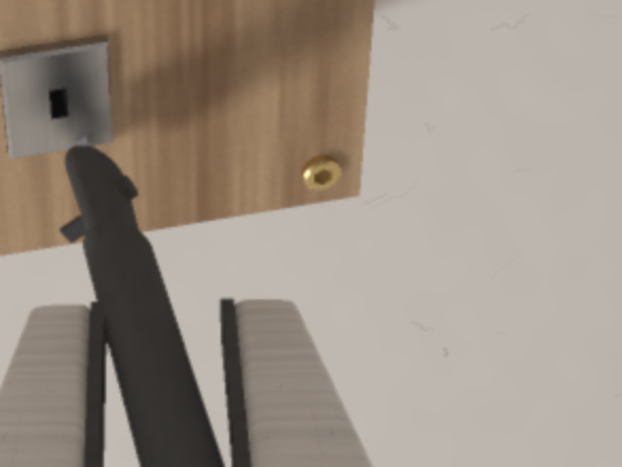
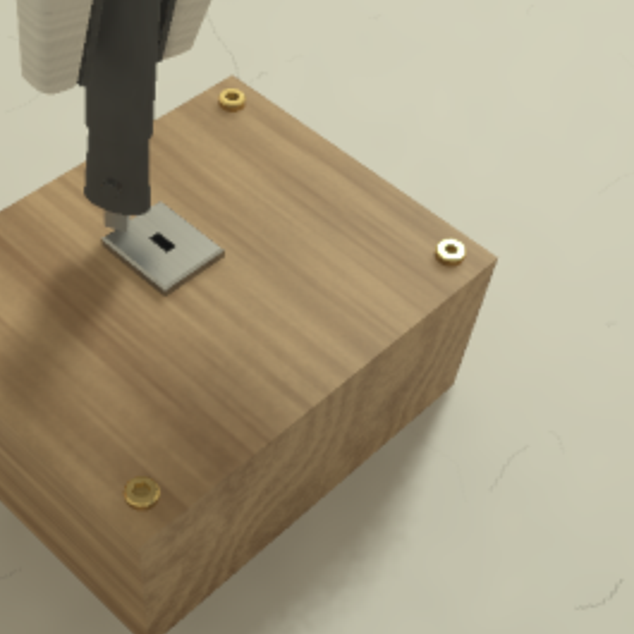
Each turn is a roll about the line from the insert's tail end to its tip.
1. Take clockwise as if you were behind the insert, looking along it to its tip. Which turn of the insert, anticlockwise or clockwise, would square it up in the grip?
clockwise

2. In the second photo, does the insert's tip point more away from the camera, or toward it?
away

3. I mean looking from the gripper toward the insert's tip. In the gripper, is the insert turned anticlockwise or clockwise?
anticlockwise

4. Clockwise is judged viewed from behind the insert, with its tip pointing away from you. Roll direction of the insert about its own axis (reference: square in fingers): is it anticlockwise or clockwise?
anticlockwise
